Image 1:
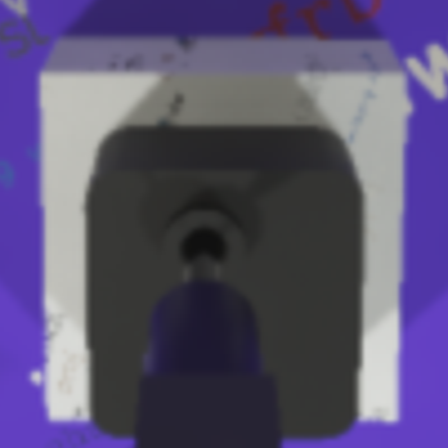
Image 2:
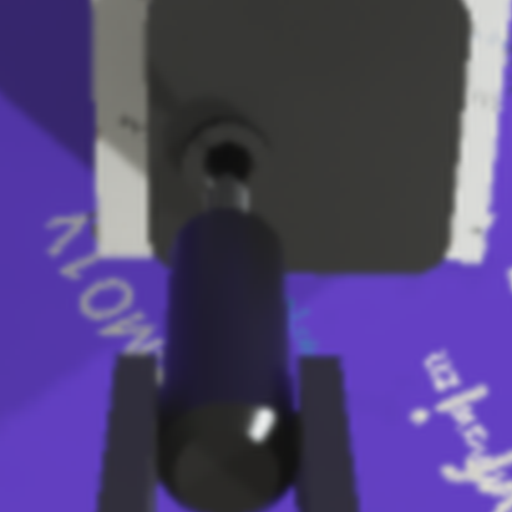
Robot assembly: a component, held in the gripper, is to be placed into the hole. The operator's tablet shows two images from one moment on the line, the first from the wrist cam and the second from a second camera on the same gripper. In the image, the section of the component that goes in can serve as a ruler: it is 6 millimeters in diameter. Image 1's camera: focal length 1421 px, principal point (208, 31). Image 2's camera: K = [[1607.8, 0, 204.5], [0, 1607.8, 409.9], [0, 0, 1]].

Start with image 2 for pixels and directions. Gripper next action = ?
It's lined up and straight, so slide it straight in.
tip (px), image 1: (203, 255)
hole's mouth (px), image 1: (203, 248)
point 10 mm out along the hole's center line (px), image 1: (203, 273)
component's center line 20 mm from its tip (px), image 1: (203, 308)
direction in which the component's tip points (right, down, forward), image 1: [0.00, -0.21, 0.98]
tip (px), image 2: (227, 174)
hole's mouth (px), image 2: (227, 166)
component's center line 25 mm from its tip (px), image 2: (227, 251)
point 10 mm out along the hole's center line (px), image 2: (227, 195)
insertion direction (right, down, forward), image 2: [0.01, -0.52, 0.85]
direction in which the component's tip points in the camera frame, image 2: [0.01, -0.52, 0.86]
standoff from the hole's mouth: 2.7 mm
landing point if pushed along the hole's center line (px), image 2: (227, 166)
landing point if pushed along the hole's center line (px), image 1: (203, 248)
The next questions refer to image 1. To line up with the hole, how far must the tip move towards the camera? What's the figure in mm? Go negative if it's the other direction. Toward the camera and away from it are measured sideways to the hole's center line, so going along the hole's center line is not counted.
0.0
